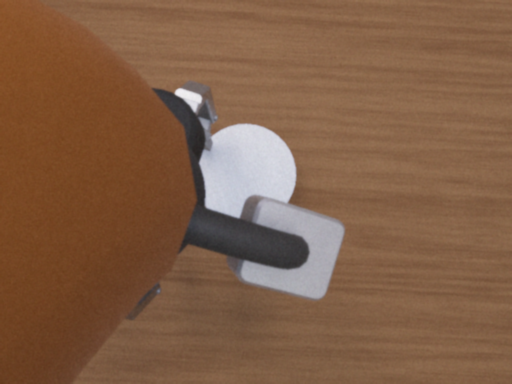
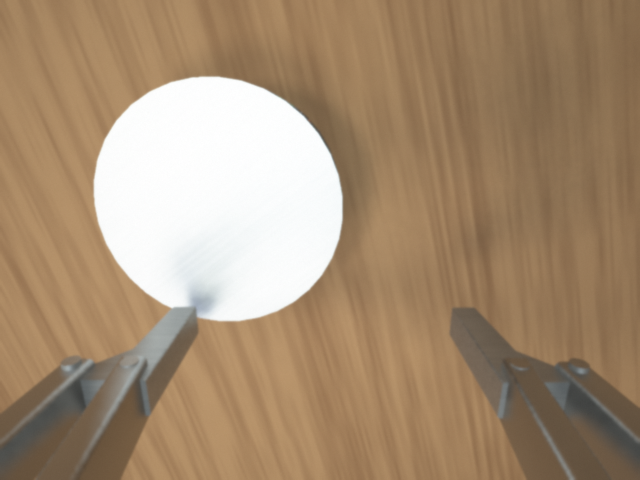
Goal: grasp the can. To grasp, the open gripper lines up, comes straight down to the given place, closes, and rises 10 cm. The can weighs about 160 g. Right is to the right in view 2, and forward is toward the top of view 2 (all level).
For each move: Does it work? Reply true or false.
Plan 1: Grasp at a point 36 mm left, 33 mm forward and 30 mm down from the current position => true
